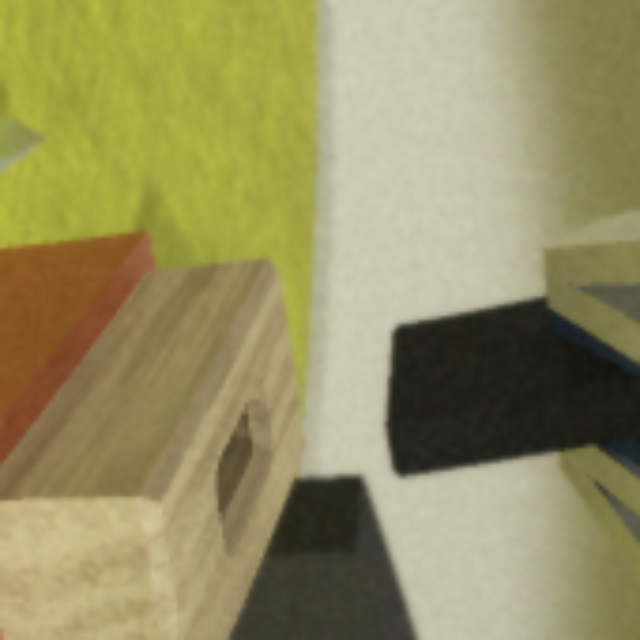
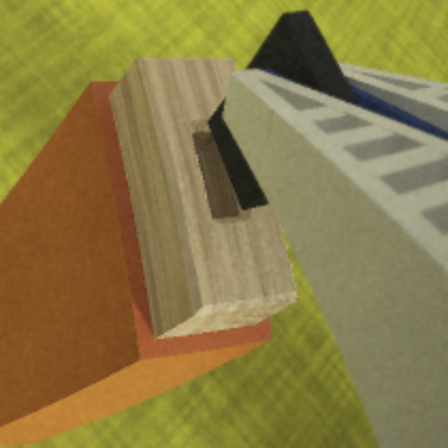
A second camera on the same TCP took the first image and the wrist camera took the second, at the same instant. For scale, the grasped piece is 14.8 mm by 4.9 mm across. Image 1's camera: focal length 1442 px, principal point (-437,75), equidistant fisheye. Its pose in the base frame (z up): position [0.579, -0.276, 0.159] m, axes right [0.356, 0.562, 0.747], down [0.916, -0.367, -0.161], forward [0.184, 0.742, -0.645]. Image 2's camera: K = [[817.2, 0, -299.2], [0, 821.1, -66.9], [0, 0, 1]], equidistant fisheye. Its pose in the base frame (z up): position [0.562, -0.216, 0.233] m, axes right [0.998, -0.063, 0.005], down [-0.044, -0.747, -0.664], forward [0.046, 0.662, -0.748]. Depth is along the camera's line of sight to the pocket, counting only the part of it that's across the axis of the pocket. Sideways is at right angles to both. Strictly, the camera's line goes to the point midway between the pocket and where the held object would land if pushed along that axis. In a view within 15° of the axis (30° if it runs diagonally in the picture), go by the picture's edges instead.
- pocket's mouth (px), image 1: (246,465)
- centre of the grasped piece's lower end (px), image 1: (392,399)
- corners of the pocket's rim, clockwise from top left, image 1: (261,393), (269,451), (229,542), (220,480)
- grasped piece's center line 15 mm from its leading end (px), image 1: (584,363)
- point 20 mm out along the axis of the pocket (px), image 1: (481,447)
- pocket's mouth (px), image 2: (220,169)
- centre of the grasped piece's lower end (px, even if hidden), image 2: (235,164)
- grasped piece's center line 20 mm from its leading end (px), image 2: (304,78)
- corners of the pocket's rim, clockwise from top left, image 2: (195,127), (222,126), (245,212), (217,215)
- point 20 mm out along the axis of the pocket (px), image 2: (286,104)
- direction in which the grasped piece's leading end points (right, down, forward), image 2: [0.03, 0.71, 0.70]
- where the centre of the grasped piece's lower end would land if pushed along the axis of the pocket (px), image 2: (189,206)
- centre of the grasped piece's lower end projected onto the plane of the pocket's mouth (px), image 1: (217,413)

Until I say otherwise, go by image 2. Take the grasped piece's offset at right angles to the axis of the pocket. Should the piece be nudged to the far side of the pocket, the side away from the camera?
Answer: Yes

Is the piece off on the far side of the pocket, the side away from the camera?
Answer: No

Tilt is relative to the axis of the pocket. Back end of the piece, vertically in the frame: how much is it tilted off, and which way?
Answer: 5°, up

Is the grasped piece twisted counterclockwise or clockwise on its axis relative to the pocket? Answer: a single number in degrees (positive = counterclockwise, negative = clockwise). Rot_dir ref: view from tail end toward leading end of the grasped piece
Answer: +5

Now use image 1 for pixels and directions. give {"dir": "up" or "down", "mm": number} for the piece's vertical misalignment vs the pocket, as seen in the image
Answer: {"dir": "up", "mm": 4.3}
